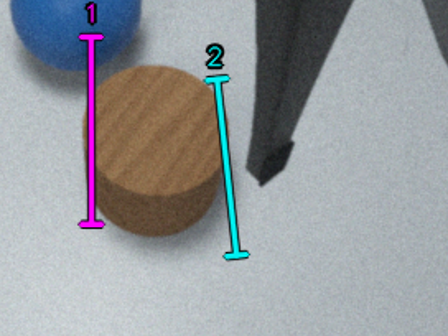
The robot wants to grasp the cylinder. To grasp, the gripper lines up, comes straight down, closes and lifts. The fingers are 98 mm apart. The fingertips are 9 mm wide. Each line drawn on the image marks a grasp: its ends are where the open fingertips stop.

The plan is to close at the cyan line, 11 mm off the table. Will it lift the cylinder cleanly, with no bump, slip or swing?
No.
